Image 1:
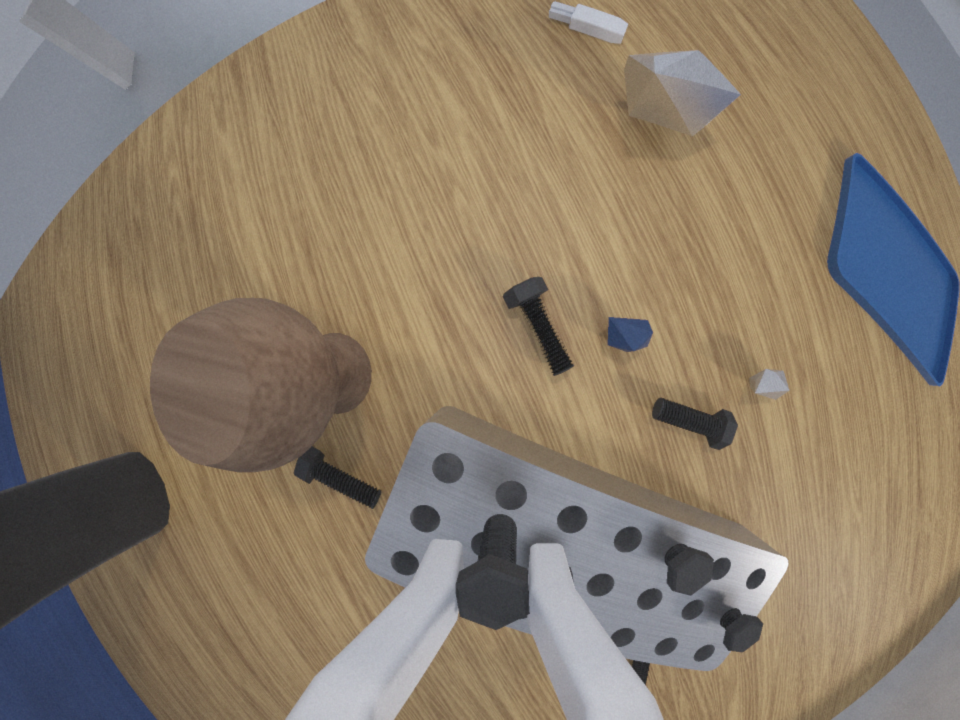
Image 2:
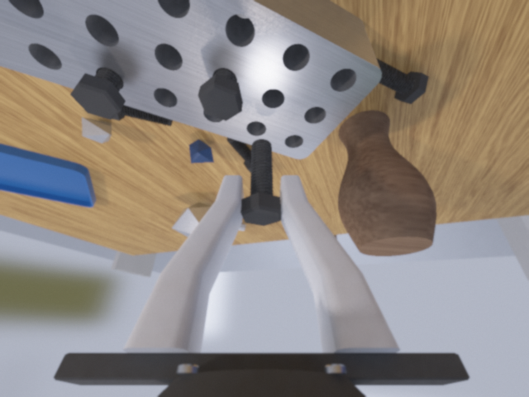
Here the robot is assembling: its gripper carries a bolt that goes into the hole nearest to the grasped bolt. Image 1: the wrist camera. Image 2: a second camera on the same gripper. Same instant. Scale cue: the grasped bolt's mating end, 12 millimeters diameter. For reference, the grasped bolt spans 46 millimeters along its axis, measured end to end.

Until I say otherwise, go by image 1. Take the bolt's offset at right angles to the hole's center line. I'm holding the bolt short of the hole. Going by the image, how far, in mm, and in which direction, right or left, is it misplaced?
4.2 mm, left
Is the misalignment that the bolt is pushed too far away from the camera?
Yes
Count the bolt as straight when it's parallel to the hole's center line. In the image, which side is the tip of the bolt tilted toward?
Right
